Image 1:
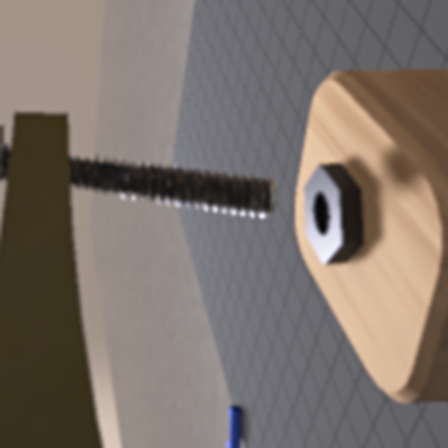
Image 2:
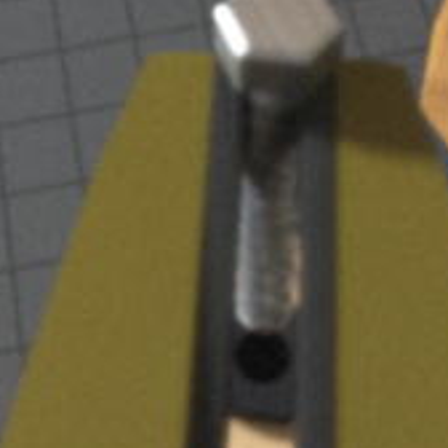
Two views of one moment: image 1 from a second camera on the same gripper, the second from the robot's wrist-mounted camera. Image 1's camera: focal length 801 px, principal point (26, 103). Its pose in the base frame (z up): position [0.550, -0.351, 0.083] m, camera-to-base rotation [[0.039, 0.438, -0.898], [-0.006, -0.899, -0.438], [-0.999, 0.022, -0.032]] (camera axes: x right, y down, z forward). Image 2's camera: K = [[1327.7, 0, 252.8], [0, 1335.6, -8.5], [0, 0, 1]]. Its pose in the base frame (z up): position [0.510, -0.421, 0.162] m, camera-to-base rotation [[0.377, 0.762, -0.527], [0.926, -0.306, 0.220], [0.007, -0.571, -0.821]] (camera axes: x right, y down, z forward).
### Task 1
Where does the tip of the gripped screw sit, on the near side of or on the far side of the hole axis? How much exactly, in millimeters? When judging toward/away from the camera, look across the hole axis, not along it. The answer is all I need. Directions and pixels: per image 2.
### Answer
far side, 2 mm

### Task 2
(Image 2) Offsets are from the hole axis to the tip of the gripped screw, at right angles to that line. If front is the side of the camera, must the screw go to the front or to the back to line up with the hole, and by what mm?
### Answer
To the front, 2 mm.

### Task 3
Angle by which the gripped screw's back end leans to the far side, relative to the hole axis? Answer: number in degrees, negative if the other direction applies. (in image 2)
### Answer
11

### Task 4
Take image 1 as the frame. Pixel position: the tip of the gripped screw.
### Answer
(271, 198)

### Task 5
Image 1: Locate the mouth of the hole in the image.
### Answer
(321, 213)

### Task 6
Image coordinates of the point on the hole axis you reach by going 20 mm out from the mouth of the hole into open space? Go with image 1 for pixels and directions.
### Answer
(151, 218)

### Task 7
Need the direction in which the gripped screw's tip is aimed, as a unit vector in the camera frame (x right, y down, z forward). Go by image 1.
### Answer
[0.99, 0.12, -0.08]

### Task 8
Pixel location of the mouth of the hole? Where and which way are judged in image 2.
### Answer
(262, 355)

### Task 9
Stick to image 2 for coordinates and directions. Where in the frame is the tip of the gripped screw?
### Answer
(264, 308)

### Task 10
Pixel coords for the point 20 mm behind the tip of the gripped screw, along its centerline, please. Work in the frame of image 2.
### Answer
(272, 166)

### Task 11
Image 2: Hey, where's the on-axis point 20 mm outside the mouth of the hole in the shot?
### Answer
(266, 265)

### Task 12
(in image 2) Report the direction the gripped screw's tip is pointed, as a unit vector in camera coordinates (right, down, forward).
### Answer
[-0.02, 0.71, 0.70]

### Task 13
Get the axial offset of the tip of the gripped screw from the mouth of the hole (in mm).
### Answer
5 mm

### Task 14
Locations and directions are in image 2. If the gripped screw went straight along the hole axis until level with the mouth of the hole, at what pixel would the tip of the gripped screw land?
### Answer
(263, 330)

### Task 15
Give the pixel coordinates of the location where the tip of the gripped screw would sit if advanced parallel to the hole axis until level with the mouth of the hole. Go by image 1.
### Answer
(316, 196)
